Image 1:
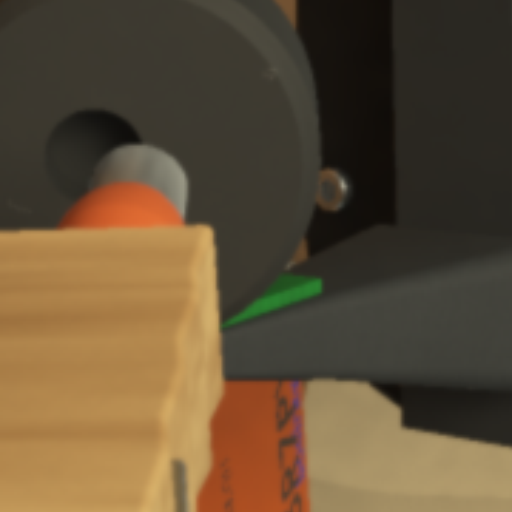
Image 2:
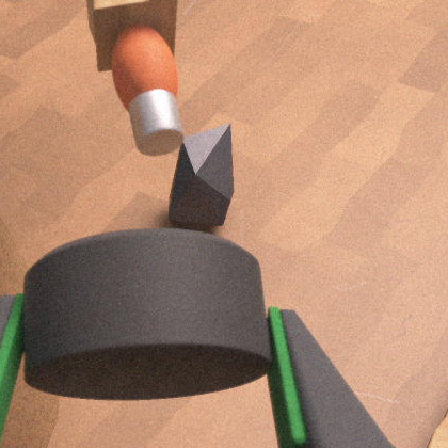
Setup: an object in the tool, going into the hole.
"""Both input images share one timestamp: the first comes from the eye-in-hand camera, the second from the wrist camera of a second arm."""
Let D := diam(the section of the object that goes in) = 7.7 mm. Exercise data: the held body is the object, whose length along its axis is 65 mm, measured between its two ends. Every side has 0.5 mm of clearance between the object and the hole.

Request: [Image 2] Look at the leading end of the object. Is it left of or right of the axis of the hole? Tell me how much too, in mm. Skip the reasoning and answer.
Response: Right, 3.2 mm

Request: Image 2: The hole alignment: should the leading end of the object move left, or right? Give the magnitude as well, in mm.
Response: Left, 3.2 mm

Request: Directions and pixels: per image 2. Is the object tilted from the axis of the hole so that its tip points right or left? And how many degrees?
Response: Right, 8 degrees

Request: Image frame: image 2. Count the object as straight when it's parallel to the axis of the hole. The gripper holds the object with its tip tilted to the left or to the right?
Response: The tip is tilted to the right.

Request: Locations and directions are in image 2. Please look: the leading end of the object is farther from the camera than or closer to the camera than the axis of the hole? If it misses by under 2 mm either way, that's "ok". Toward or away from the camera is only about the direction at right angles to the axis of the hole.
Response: Closer

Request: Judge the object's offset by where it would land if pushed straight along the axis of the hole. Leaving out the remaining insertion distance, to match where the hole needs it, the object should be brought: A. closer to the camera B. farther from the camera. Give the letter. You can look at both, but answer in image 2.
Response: B

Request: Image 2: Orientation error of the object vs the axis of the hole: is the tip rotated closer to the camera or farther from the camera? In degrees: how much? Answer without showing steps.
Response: Closer, 3 degrees

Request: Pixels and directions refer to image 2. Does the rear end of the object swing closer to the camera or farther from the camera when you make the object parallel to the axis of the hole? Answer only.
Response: Closer
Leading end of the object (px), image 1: (139, 188)
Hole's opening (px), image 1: (94, 158)
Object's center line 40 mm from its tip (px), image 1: (67, 457)
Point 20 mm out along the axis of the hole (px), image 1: (75, 229)
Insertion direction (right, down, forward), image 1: [0.14, -0.41, 0.90]
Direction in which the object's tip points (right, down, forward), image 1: [0.19, -0.52, 0.83]
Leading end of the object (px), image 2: (160, 142)
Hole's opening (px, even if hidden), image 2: (148, 274)
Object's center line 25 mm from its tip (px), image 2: (131, 19)
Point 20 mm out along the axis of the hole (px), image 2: (141, 157)
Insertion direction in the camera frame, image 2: [0.04, 0.93, -0.37]
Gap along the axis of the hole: 19.6 mm
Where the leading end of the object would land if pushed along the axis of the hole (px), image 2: (169, 261)
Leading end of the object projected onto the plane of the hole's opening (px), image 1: (151, 121)

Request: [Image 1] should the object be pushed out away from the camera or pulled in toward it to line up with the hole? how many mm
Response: pushed out away from the camera, 4.2 mm

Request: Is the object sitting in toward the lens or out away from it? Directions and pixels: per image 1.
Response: in
